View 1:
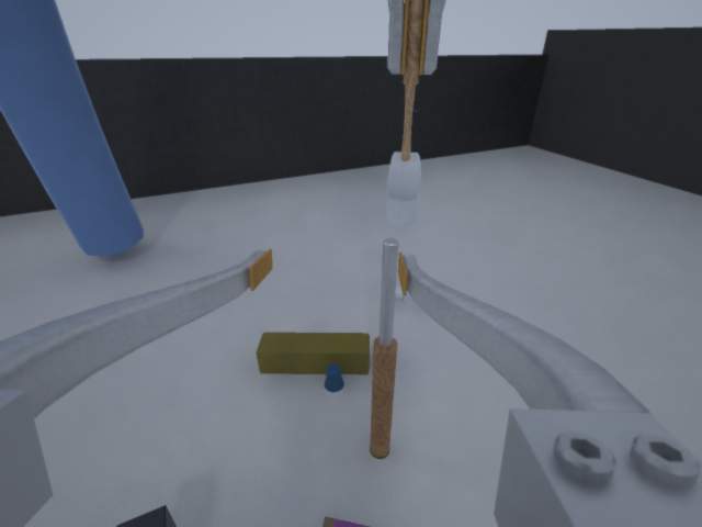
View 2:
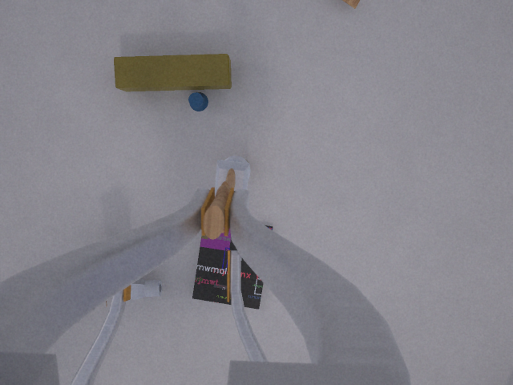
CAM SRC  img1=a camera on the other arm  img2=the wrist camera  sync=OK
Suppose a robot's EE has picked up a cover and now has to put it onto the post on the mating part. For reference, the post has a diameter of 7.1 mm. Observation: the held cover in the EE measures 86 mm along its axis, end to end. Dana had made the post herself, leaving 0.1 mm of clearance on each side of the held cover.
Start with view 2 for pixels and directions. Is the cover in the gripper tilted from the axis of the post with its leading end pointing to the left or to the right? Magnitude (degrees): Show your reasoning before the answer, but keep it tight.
Leading end at (235, 170)
50 mm back along its center line: (225, 193)
If it were straight, that would be at (226, 180)
The difference has a component of 1.3 px to the left
At about 2.88 px/mm, that's 1.3 / 2.88 = 0.5 mm
Its back end leans asin(0.5 / 50) = 1° that way, so its leading end points to the right
Answer: 1° right

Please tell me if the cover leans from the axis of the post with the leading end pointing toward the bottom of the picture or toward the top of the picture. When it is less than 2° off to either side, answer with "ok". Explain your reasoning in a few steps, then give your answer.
Leading end at (235, 170)
50 mm back along its center line: (225, 193)
If it were straight, that would be at (226, 180)
The difference has a component of 13.1 px toward the bottom of the picture
At about 2.87 px/mm, that's 13.1 / 2.87 = 4.6 mm
Its back end leans asin(4.6 / 50) = 5° that way, so its leading end points toward the top of the picture
Answer: Up

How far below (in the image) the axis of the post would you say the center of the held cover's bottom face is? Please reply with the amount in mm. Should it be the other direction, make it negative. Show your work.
Leading end at (235, 170), post at (226, 184)
Gap along the axis ≈ 7.7 mm
Pushed straight on, it lands at (236, 169)
Its miss has a component of 15.2 px toward the top of the picture
Scale that way ≈ 2.07 px/mm
Offset = 15.2 / 2.07 = 7.3 mm
Answer: -7.3
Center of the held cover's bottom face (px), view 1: (401, 218)
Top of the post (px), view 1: (390, 240)
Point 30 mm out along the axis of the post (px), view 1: (394, 176)
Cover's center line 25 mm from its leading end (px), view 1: (405, 166)
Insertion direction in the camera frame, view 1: [-0.01, 0.86, 0.51]
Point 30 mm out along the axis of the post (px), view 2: (220, 192)
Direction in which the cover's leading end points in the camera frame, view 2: [0.03, -0.22, 0.98]
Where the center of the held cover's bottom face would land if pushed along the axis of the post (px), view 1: (400, 233)
